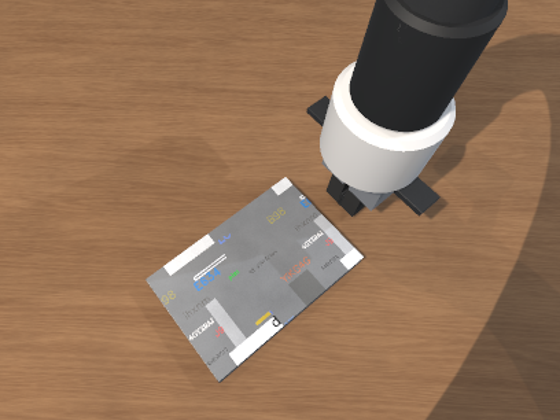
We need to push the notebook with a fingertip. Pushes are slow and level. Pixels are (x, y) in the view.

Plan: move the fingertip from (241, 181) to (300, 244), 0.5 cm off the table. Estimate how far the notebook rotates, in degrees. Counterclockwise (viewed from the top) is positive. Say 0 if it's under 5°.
-34
